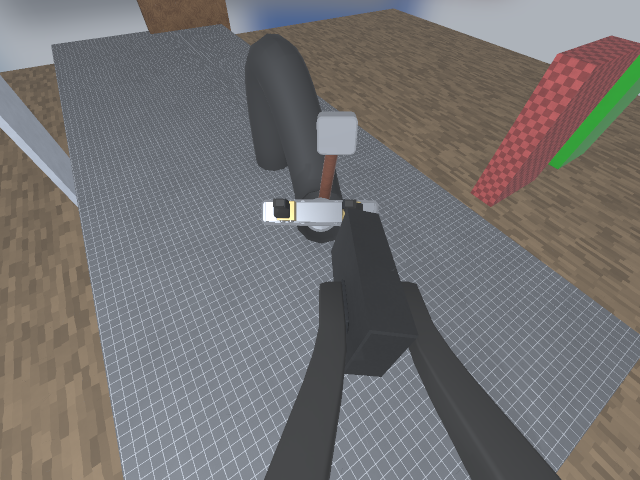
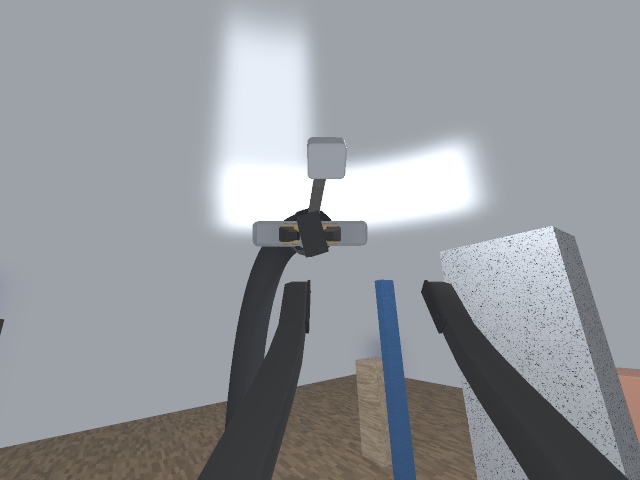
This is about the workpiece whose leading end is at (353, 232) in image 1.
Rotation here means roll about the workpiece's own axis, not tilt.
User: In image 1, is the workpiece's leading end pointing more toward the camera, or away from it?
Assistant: away
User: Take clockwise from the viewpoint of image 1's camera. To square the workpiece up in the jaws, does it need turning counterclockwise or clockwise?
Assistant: counterclockwise
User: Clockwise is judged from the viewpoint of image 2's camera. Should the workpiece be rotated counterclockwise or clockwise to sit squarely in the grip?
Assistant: clockwise
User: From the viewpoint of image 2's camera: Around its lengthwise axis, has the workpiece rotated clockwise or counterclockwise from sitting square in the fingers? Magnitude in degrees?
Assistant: counterclockwise, 14 degrees
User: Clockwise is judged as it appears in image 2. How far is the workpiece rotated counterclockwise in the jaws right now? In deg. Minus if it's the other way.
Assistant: 14
